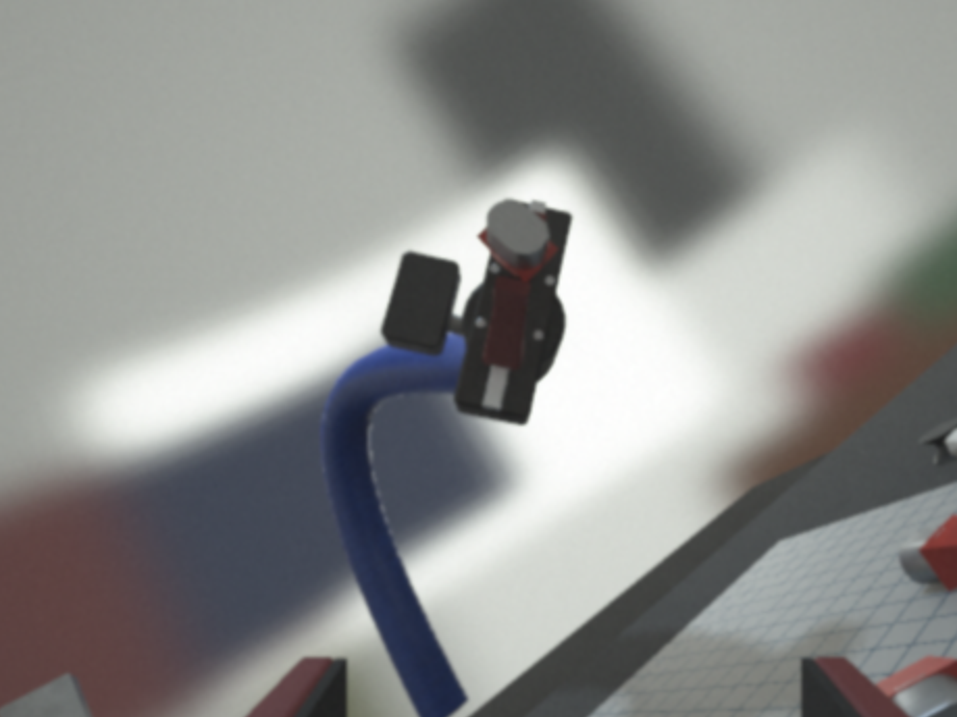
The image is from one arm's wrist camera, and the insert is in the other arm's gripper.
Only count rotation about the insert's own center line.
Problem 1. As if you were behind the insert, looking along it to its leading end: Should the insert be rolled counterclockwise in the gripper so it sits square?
No

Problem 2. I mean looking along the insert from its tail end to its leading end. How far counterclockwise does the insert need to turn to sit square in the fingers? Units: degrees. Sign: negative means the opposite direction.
-30.5

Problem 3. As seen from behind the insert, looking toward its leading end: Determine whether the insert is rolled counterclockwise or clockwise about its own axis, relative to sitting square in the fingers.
Counterclockwise
